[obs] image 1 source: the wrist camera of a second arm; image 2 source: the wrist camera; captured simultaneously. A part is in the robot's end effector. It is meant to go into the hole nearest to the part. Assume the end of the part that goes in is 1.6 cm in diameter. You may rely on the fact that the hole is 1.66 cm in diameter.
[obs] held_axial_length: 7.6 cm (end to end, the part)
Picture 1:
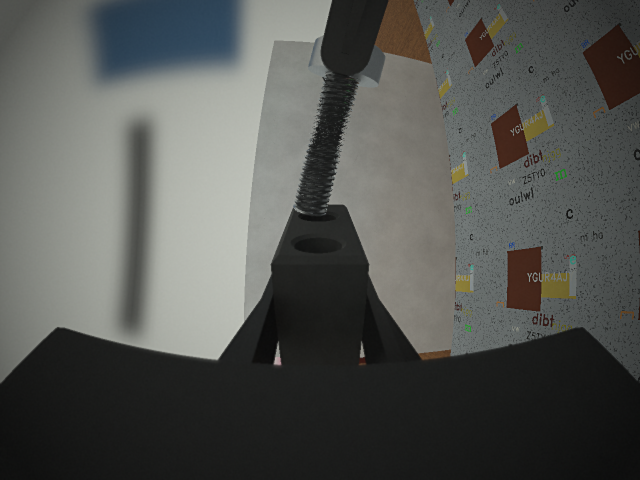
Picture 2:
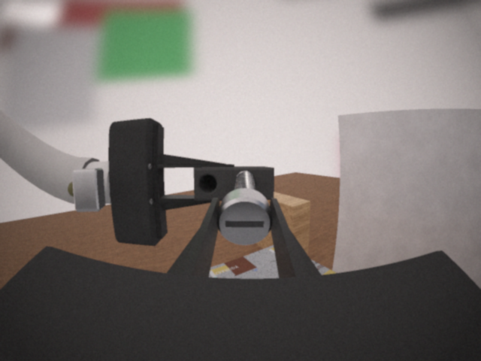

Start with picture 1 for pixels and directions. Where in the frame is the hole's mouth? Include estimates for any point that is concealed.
[318, 215]

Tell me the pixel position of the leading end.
[309, 210]

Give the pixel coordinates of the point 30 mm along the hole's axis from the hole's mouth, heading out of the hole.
[318, 150]

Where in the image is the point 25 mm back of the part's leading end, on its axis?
[322, 157]

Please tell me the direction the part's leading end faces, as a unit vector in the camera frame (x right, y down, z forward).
[-0.23, 0.89, 0.39]

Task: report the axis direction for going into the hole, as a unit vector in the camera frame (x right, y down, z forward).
[0.00, 0.94, 0.35]

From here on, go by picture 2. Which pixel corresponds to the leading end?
[245, 179]

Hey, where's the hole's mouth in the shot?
[246, 183]

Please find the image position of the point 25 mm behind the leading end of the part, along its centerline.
[244, 189]

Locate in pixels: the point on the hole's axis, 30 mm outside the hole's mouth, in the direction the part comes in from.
[248, 187]

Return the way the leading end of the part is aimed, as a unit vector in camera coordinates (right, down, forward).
[0.02, -0.32, 0.95]

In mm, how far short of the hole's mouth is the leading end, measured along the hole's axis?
2.8 mm

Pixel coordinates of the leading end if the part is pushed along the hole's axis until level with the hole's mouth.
[244, 179]

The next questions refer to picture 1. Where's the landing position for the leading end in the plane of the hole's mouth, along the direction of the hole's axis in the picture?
[309, 216]

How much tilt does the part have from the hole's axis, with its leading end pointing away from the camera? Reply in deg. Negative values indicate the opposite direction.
4

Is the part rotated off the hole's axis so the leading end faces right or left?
left
